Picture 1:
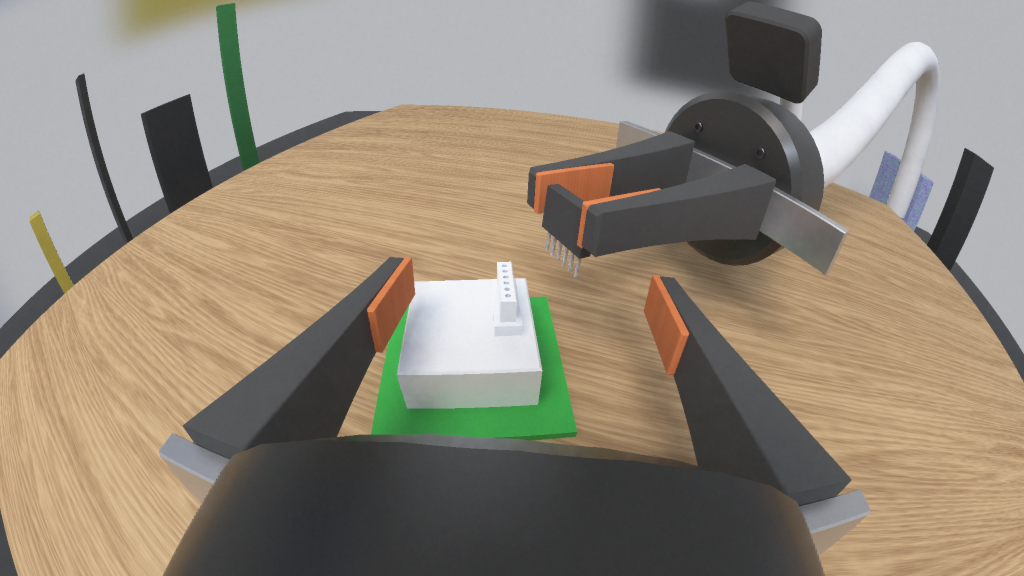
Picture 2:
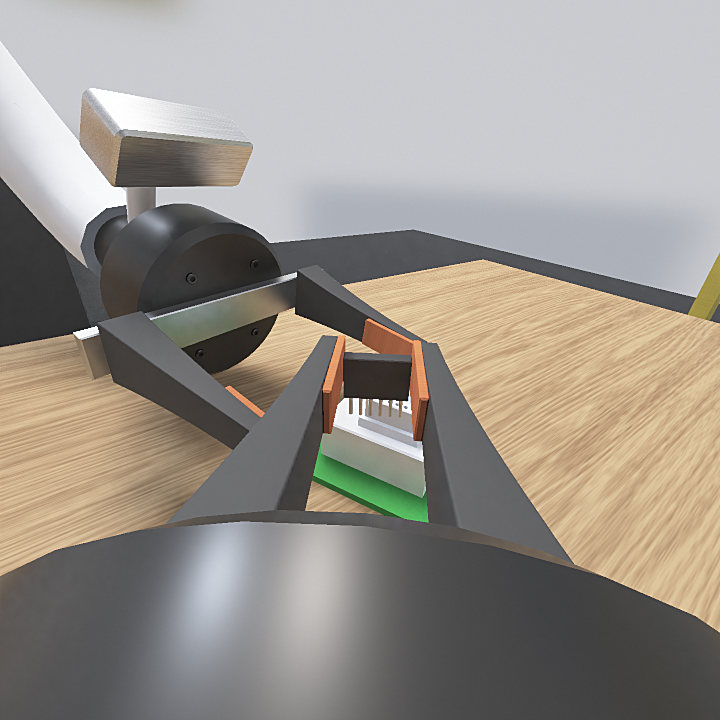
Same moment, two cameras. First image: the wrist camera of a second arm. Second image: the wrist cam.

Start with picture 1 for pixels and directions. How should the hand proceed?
Tilt the held plug's tail end 4° left, pivoting on its lower end. Twist it 24° clockwise, as seen from its tail end. Shift the held plug 18.4 mm left and 3.4 mm toward the camera. Then push it straight in.
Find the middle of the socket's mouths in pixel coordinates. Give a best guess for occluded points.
x=506, y=279
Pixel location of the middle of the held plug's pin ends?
x=560, y=262
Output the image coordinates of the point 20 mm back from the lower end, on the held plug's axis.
x=570, y=210
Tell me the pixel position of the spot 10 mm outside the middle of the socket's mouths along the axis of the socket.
x=506, y=255
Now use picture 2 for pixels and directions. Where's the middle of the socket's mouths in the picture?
x=393, y=403
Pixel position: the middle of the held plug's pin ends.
x=375, y=414
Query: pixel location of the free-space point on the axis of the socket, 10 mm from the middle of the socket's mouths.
x=396, y=382
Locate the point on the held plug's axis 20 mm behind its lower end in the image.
x=377, y=368
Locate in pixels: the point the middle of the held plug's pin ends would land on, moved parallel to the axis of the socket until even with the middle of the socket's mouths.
x=374, y=428
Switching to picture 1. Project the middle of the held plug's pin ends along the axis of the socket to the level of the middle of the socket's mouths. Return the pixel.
x=558, y=277
